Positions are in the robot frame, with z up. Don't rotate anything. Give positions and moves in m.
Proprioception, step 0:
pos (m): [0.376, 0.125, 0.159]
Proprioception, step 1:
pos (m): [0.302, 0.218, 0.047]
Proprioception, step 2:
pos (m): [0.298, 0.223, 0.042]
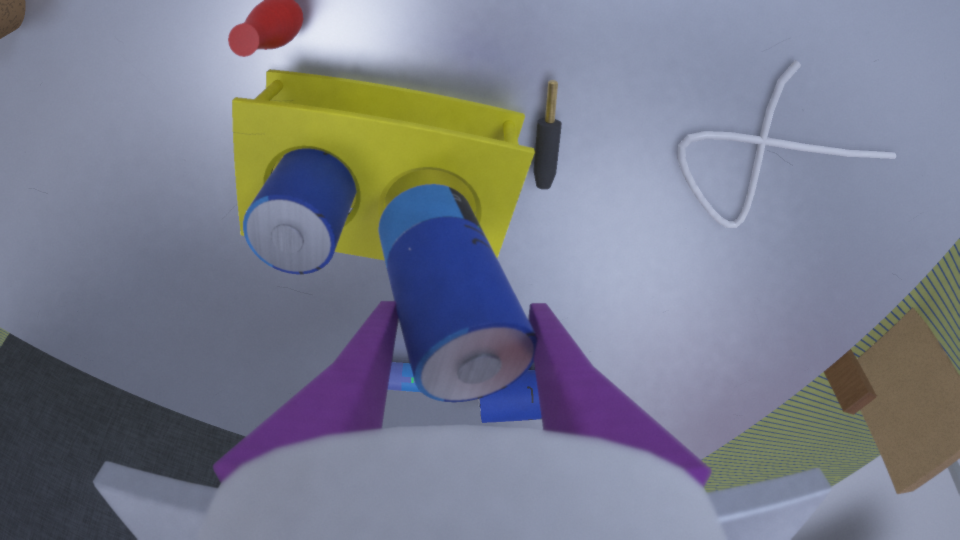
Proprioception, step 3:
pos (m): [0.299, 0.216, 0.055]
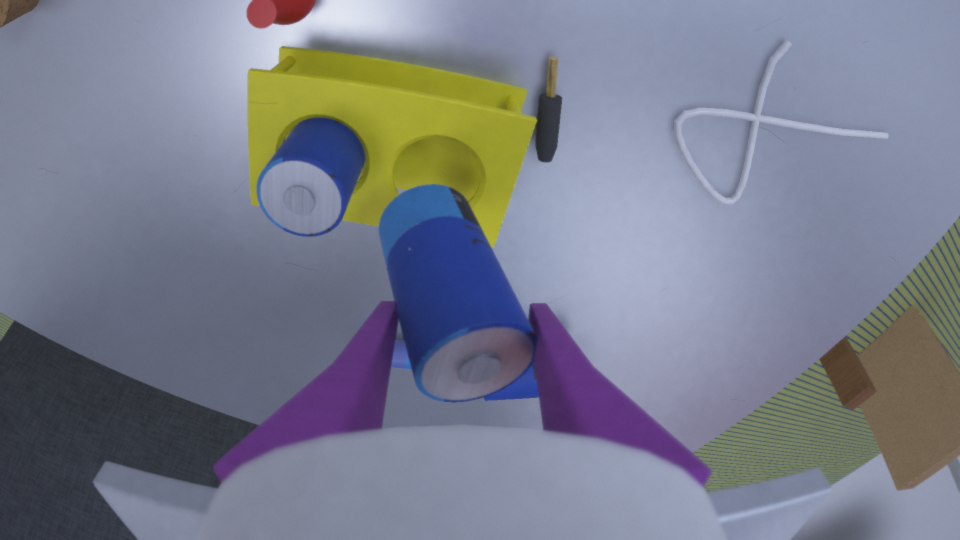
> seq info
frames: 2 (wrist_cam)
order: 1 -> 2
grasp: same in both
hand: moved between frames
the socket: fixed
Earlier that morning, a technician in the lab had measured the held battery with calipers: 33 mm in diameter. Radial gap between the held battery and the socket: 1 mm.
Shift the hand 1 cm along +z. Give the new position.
[0.299, 0.216, 0.065]

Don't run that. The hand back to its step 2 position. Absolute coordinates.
[0.298, 0.223, 0.042]
